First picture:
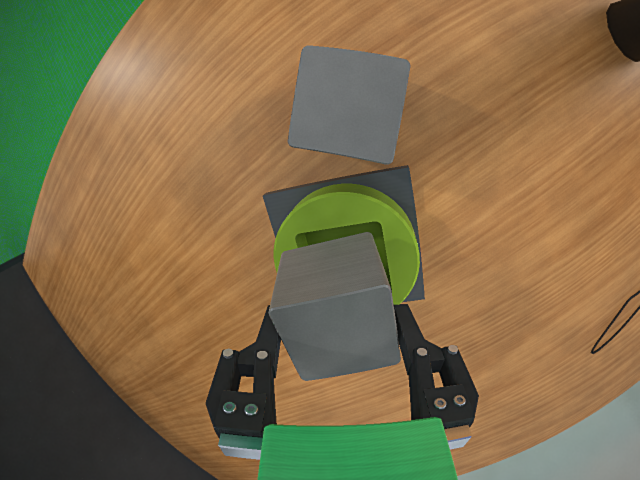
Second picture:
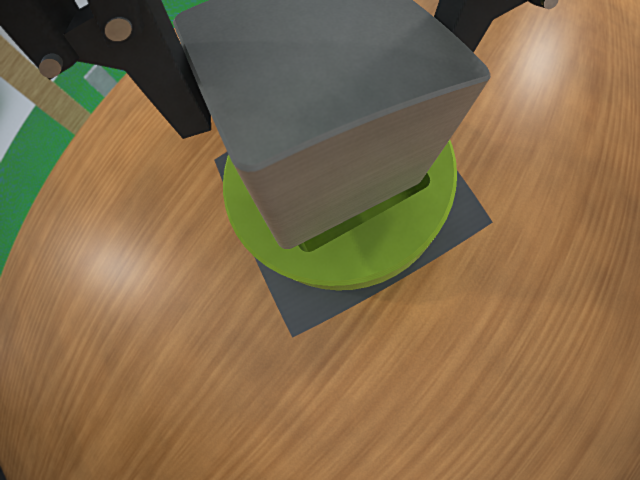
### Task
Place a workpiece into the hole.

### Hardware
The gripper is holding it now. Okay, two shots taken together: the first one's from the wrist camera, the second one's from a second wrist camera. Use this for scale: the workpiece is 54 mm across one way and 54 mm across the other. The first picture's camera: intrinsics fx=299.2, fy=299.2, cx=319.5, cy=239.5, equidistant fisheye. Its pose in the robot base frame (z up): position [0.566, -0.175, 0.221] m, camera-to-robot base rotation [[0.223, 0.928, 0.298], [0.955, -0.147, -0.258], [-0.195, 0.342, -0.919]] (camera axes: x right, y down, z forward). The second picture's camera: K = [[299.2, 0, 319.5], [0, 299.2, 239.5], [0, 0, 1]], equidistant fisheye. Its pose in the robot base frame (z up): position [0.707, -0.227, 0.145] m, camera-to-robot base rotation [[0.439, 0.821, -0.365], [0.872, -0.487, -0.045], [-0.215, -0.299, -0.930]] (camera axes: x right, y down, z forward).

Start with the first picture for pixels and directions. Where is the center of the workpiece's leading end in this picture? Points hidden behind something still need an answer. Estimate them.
(335, 279)
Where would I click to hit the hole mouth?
(345, 266)
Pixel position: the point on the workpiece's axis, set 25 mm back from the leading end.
(337, 305)
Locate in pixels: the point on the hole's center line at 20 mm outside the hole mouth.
(341, 283)
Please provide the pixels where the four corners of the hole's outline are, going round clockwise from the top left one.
(293, 234), (380, 220), (392, 296), (314, 304)
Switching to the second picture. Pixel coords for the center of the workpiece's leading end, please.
(319, 149)
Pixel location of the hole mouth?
(334, 160)
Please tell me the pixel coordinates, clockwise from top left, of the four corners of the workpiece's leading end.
(224, 128), (345, 78), (422, 179), (283, 250)
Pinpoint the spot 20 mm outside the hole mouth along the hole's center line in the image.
(326, 131)
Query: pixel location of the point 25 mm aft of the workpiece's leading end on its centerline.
(318, 103)
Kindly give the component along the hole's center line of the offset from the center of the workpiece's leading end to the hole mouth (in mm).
13
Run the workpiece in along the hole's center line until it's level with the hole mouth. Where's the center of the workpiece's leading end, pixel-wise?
(325, 167)
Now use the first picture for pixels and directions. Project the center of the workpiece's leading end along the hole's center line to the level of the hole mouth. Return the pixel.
(338, 268)
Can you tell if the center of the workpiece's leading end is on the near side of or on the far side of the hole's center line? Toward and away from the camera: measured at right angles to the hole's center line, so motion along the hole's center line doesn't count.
far side
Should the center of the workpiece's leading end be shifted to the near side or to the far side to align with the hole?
near side
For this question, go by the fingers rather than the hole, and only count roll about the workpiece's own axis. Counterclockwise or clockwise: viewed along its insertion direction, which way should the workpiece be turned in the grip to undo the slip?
It should be turned clockwise in the grip.
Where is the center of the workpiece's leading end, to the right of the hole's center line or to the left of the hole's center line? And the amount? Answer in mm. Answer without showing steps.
4 mm left
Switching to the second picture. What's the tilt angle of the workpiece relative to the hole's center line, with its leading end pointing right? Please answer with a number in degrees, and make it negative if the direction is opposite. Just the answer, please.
-10.2
